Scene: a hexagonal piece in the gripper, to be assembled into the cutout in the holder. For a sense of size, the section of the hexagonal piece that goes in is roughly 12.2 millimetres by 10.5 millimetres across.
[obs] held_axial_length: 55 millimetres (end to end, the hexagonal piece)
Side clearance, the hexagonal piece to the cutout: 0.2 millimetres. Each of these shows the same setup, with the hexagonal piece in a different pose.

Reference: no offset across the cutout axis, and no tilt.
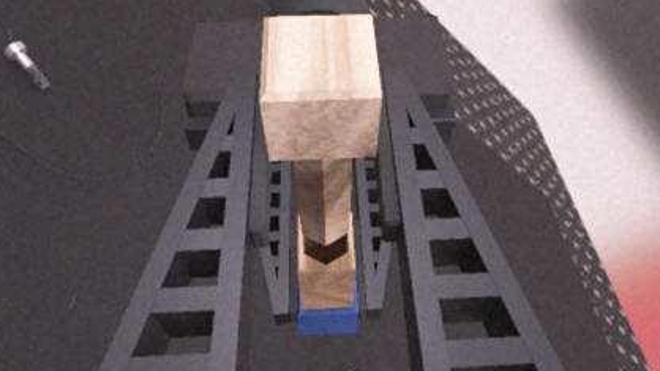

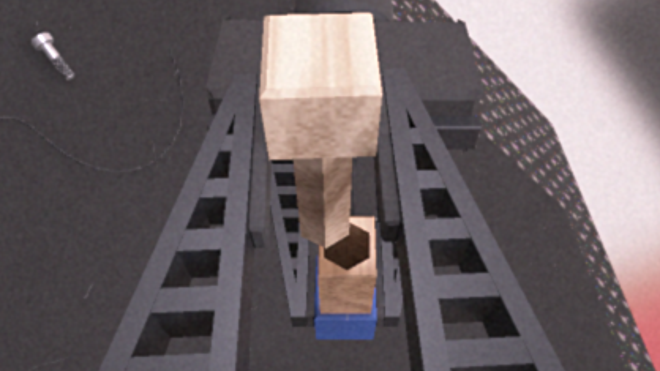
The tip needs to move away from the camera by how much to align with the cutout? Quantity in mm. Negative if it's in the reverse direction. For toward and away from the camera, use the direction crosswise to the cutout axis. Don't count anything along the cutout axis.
-1.0

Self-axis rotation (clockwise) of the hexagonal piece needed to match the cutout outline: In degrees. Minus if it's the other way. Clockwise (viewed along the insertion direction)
3

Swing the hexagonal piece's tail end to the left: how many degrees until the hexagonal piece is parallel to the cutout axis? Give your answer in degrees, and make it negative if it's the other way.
0
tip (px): (324, 222)
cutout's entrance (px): (347, 244)
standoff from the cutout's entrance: 9.4 mm

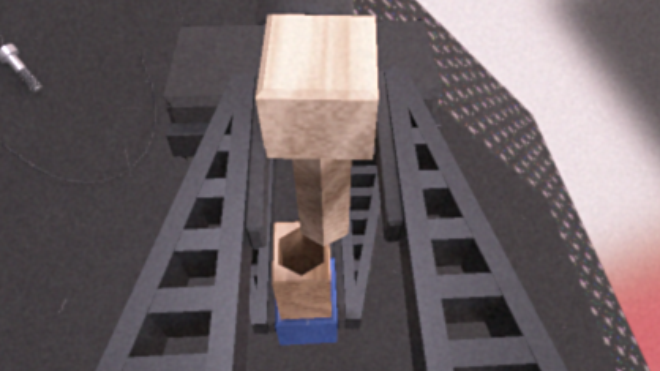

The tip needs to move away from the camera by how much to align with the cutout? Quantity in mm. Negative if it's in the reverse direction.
-1.9

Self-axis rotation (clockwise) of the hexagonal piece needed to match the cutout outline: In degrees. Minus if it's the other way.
-4

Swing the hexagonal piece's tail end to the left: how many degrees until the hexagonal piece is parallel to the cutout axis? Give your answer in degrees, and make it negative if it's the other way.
0
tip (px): (324, 220)
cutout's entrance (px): (301, 250)
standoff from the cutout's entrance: 10.2 mm

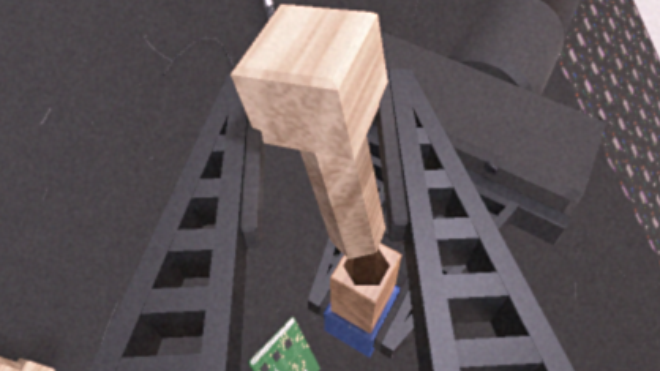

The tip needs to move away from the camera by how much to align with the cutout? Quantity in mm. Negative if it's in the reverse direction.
5.1

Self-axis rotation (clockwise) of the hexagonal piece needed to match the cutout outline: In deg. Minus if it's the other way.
10

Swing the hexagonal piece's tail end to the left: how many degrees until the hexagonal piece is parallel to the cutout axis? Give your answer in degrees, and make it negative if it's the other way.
-11
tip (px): (358, 234)
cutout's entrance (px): (366, 265)
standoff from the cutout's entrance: 28.8 mm

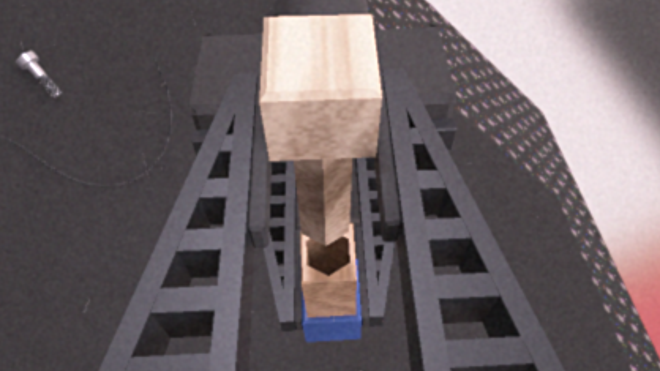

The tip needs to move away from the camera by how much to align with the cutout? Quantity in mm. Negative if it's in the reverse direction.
0.0

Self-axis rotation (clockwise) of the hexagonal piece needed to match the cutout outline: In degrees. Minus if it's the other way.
0

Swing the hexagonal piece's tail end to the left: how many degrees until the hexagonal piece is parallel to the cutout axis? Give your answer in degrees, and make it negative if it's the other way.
1
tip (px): (324, 220)
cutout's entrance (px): (327, 251)
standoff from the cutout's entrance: 17.1 mm

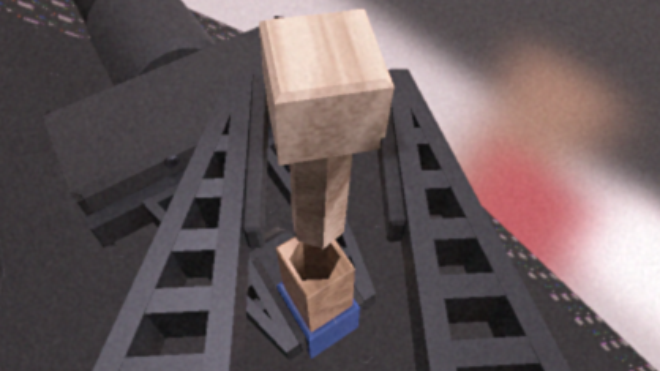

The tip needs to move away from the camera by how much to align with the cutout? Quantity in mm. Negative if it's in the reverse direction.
-1.6

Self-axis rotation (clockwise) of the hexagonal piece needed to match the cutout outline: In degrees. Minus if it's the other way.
-20

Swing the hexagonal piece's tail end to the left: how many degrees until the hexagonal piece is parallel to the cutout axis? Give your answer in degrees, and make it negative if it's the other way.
2
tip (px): (317, 223)
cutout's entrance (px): (314, 258)
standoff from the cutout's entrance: 14.9 mm

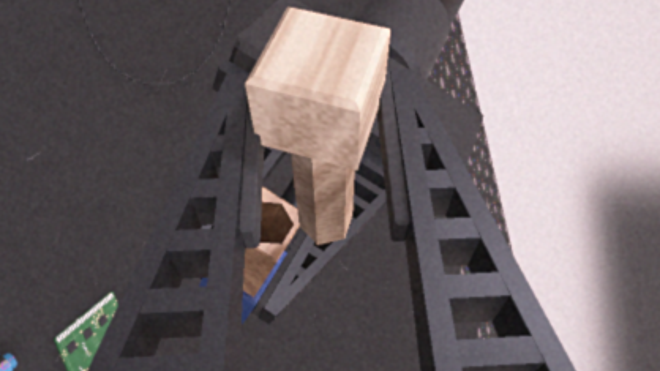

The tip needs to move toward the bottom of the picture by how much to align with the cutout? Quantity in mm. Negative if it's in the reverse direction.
-4.9

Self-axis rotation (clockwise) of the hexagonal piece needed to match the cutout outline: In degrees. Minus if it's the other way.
9

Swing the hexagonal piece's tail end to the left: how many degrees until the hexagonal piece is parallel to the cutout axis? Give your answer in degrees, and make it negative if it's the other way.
-19
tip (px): (325, 220)
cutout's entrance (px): (269, 222)
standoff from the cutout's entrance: 15.1 mm

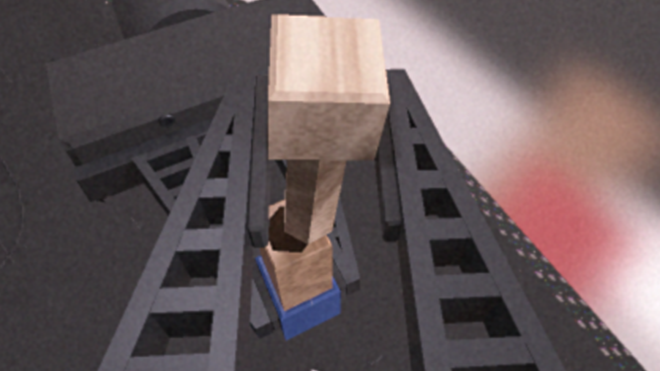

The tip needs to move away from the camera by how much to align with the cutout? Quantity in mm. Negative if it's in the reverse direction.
-1.5

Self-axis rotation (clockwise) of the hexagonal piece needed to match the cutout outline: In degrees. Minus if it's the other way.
-23

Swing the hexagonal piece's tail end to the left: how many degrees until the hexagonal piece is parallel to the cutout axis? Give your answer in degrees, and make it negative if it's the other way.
5
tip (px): (307, 218)
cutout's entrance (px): (290, 228)
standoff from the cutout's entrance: 0.7 mm
